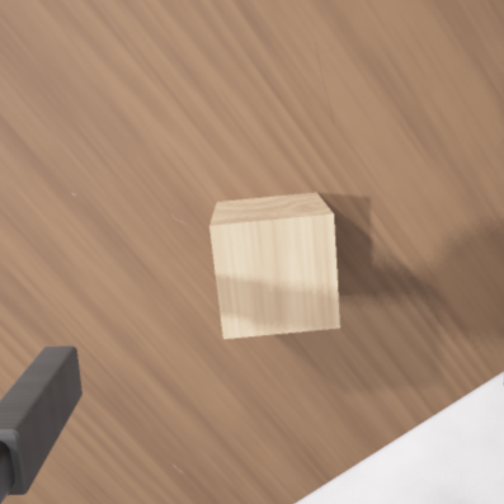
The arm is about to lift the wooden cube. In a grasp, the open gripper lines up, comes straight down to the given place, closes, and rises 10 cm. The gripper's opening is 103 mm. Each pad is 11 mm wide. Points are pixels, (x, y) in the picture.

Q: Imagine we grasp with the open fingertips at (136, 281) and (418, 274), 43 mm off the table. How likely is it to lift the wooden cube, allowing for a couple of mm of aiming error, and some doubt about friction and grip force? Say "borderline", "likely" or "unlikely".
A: borderline
